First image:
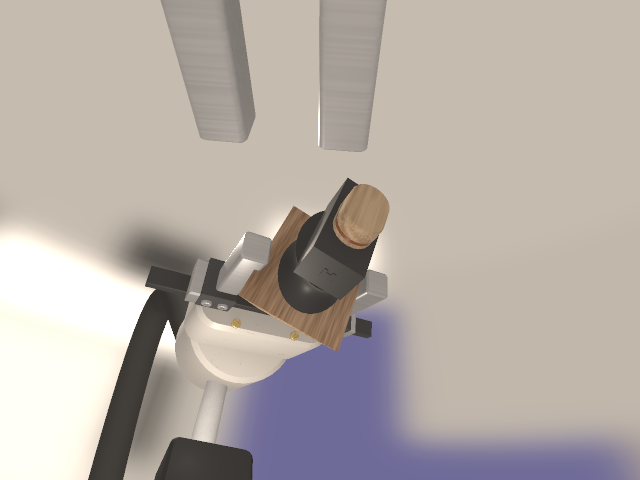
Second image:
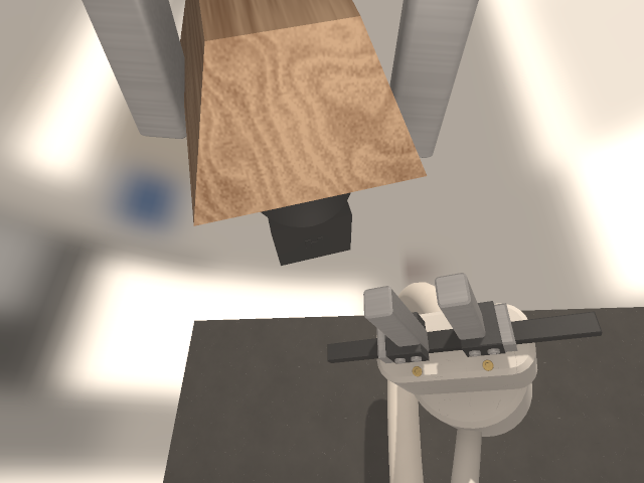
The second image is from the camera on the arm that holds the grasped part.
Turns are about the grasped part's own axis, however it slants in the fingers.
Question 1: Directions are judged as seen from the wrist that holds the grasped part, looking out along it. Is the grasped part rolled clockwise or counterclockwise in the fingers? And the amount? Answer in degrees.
19.3 degrees counterclockwise
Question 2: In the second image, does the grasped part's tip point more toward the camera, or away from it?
Away
